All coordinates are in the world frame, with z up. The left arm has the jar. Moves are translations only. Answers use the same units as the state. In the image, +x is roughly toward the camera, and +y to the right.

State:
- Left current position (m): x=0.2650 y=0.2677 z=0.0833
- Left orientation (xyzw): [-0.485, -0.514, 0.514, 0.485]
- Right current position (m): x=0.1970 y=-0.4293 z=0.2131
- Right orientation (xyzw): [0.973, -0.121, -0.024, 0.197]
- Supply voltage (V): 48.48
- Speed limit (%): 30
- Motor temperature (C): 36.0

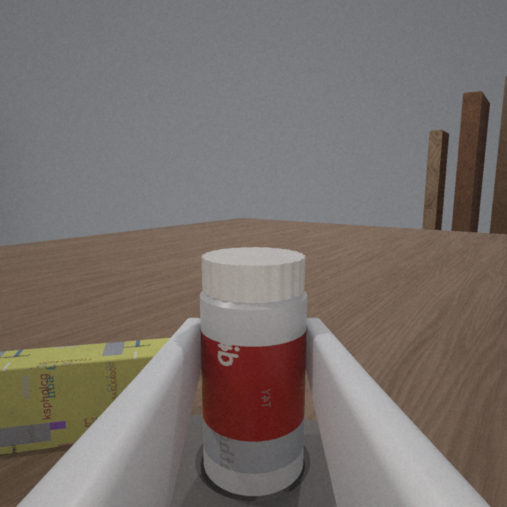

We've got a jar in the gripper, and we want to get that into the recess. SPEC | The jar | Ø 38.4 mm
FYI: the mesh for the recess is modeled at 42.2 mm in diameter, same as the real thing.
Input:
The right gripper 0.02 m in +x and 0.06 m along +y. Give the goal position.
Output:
x=0.2170 y=-0.3693 z=0.2131
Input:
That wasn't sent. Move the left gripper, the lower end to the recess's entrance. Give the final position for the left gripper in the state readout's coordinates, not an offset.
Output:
x=0.2590 y=0.2671 z=0.0813
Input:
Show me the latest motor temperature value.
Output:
36.0 C
